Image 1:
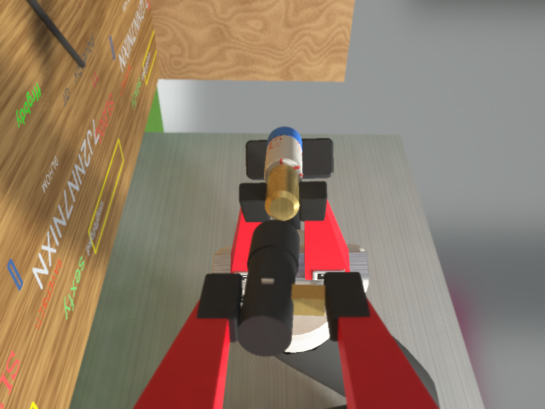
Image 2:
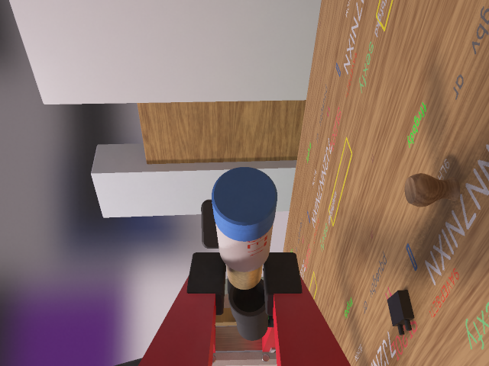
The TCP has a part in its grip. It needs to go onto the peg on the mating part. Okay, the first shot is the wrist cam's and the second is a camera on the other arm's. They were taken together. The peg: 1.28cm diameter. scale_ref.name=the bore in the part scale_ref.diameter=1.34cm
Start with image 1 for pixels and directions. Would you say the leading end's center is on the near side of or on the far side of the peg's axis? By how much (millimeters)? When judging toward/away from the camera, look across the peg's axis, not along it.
4 mm to the far side
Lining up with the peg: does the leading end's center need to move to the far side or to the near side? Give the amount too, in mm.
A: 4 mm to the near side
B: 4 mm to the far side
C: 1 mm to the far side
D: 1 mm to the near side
A
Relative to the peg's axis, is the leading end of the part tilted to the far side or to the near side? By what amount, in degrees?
2 degrees to the near side
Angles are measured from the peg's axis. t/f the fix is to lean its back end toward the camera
true
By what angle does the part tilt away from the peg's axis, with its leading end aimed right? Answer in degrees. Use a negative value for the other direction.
+2
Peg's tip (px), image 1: (281, 208)
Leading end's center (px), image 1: (275, 239)
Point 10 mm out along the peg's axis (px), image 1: (281, 221)
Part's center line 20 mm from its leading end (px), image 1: (271, 275)
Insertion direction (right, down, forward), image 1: [0.03, -0.47, 0.88]
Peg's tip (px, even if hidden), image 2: (244, 274)
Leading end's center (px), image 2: (249, 295)
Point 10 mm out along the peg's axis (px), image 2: (244, 281)
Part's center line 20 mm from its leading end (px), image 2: (250, 309)
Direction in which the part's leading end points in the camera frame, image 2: [-0.04, -0.51, -0.86]
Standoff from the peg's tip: 15 mm
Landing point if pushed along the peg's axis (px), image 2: (249, 284)
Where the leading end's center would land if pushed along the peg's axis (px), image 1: (277, 217)
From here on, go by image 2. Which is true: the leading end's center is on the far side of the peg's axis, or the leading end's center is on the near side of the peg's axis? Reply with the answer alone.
Near side
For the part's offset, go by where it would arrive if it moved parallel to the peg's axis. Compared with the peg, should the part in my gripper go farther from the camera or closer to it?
It should go farther from the camera.
